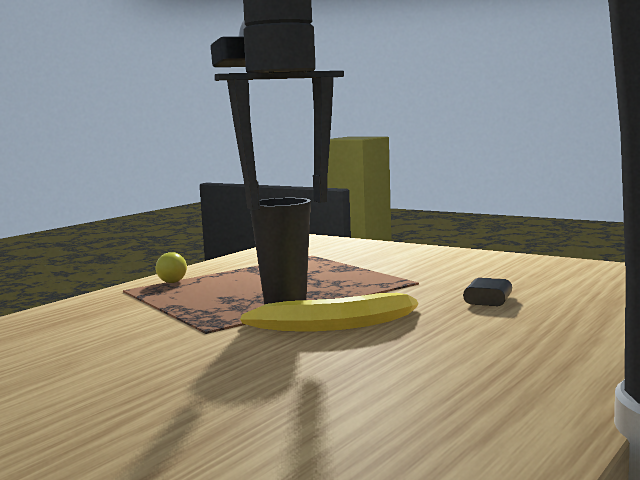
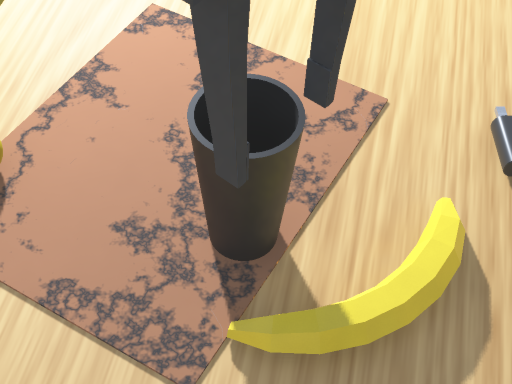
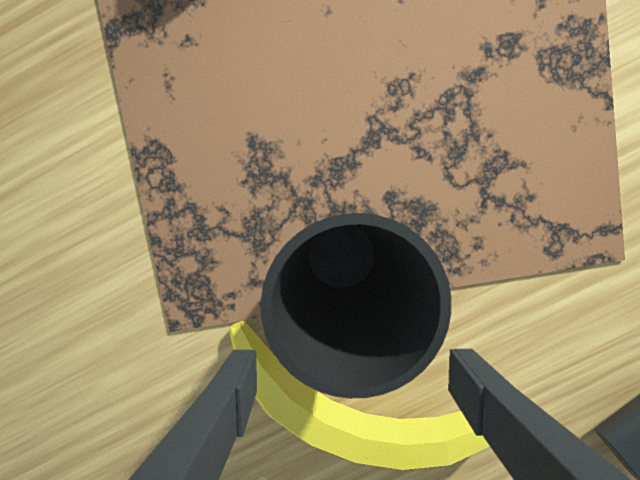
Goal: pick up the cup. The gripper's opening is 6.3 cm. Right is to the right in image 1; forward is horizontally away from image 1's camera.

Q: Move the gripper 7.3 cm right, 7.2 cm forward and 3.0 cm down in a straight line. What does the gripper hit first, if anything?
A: The cup
